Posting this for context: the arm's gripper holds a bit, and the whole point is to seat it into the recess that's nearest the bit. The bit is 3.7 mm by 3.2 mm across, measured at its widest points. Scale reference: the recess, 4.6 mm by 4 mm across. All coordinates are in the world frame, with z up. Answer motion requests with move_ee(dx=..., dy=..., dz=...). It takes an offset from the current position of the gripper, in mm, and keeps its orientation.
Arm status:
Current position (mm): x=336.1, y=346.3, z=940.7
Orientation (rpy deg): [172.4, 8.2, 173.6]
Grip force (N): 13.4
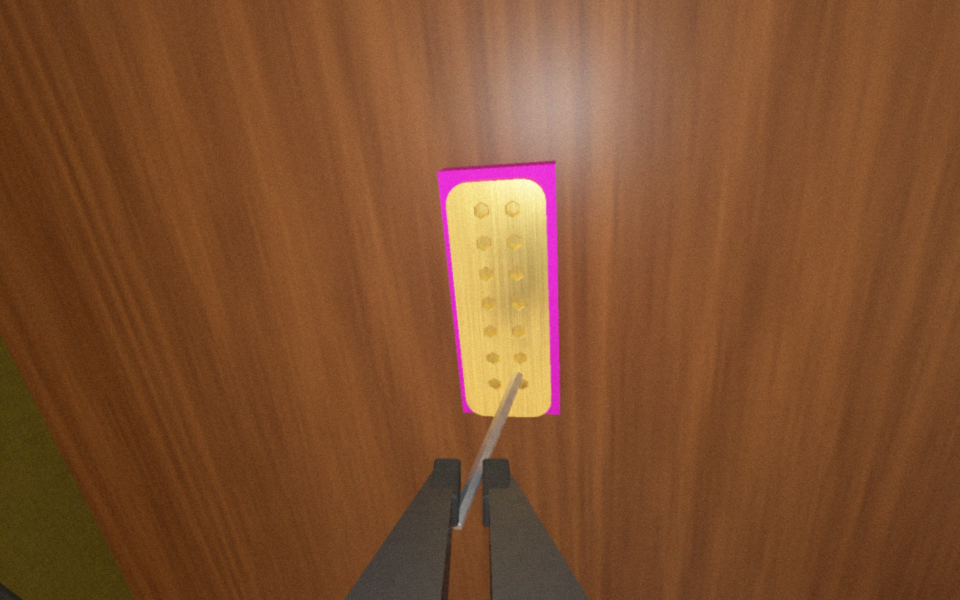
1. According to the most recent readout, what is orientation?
[172.4, 8.2, 173.6]
